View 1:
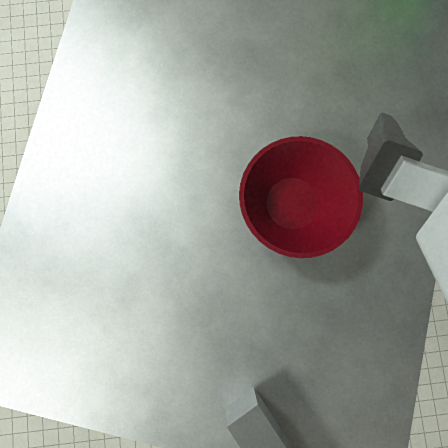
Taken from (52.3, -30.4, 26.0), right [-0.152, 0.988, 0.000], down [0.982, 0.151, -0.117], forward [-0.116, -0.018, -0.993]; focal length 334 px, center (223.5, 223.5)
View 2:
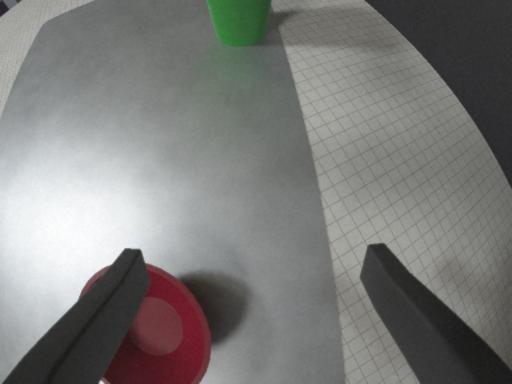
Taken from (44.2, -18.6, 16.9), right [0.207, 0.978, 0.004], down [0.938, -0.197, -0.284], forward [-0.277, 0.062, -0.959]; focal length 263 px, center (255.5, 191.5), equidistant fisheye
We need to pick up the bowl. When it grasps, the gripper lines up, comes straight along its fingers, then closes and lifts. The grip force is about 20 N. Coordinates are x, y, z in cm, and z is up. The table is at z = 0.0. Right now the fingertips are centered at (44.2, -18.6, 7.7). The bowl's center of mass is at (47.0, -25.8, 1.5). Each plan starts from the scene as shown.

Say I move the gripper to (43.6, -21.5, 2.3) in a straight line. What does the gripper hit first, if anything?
The bowl

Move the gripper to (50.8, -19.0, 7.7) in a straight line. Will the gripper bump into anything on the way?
No

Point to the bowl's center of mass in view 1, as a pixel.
(295, 200)
